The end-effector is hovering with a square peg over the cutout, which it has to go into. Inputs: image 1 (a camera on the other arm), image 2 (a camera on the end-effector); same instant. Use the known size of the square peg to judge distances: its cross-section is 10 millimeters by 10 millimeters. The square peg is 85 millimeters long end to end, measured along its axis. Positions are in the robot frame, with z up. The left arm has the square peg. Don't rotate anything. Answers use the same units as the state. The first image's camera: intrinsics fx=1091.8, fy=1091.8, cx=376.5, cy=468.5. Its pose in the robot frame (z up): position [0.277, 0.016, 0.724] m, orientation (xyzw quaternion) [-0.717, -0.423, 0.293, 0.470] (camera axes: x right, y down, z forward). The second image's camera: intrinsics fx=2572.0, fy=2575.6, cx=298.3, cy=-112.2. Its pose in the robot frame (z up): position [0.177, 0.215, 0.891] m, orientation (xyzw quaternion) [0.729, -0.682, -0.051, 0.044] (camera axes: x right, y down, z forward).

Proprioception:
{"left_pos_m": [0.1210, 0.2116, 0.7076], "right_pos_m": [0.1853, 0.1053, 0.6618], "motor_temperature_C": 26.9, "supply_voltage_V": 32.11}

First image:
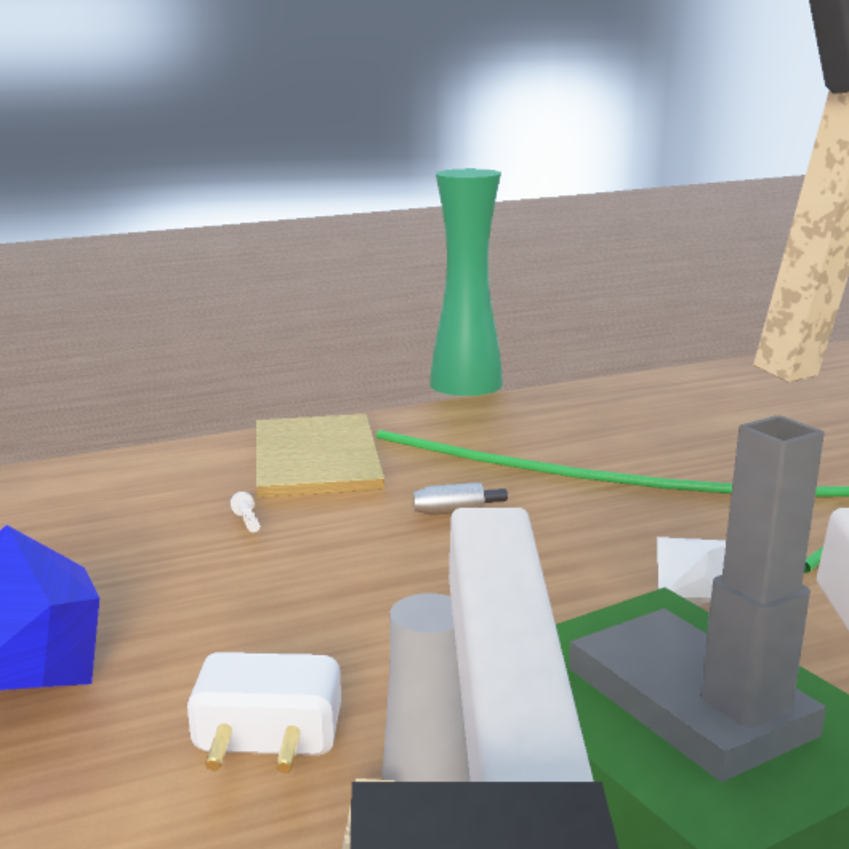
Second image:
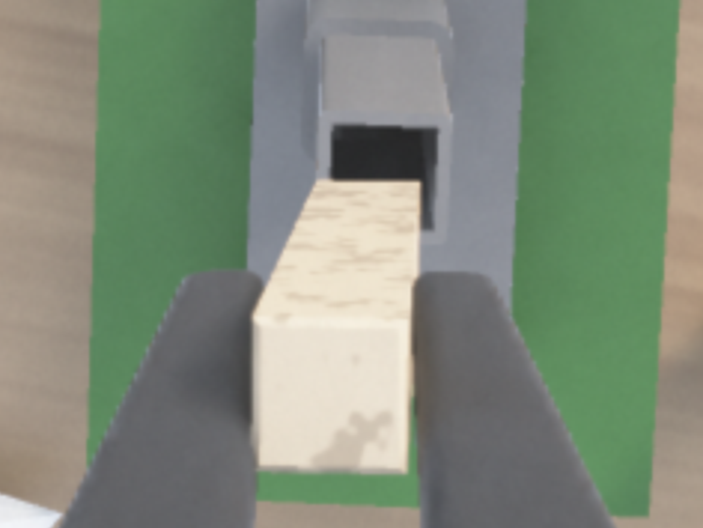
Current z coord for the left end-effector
0.7076 m

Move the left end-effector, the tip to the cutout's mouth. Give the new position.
[0.1234, 0.2101, 0.6949]
